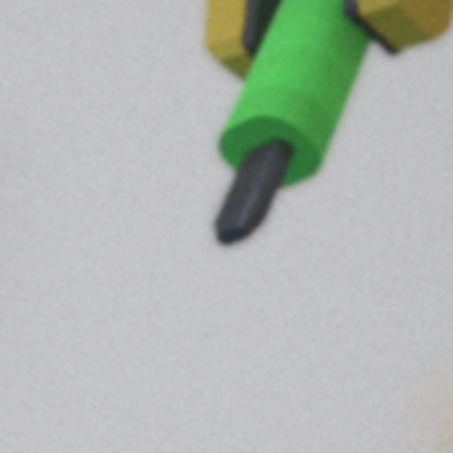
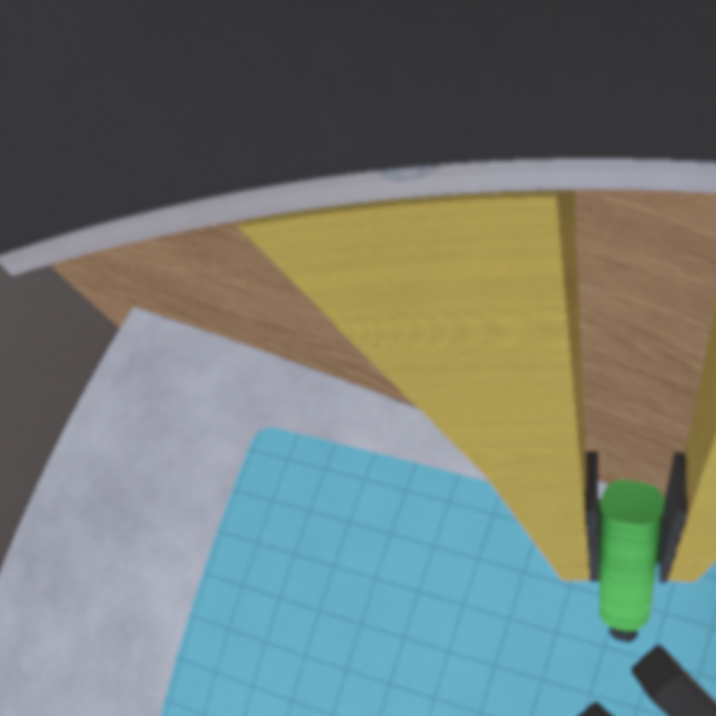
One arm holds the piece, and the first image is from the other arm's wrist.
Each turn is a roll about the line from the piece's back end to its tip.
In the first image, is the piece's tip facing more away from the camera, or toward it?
toward

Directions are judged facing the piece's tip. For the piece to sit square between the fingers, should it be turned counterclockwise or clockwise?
clockwise

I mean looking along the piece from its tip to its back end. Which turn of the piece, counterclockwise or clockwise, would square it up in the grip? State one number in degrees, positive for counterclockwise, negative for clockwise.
-12

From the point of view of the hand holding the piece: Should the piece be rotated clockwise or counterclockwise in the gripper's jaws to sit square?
counterclockwise

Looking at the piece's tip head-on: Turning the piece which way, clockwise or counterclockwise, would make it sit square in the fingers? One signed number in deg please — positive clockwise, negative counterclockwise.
12
